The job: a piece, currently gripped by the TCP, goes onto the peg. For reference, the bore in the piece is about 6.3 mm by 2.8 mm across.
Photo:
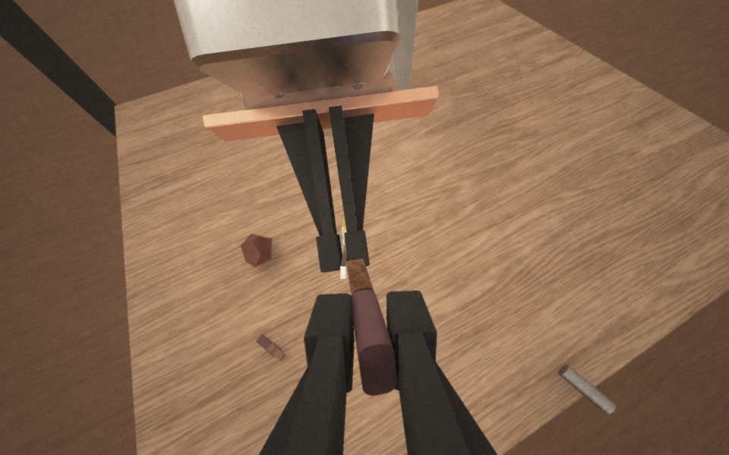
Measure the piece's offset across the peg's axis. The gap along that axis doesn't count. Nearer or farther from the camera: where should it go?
farther
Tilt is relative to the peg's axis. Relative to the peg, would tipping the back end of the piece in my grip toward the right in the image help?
No
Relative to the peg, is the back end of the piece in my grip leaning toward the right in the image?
Yes
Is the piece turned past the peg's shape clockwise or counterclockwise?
counterclockwise
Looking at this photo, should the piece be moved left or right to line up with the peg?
It should be moved left.
